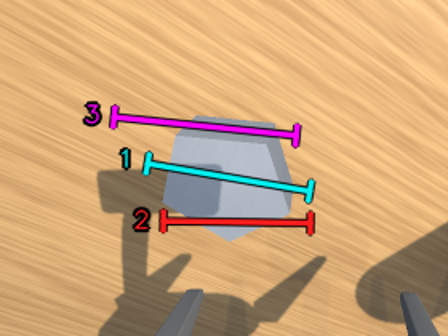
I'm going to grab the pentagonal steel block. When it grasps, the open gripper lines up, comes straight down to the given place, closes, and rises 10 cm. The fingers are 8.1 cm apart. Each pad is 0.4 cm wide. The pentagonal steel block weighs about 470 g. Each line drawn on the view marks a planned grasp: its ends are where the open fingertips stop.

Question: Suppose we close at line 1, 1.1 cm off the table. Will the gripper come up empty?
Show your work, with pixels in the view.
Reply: Open fingertips: [147, 163] and [309, 191]
Way in: clear.
The fingers overlap it by 1.3 cm from their tips.
Width at the pads: 5.7 cm
Once gripped, the pads press on it about 20° from head-on.
Weight: about 470 g
Center of mass: [232, 177], 0.2 cm horizontally from the middle of where it's gripped
The pads can hold that.
Answer: No
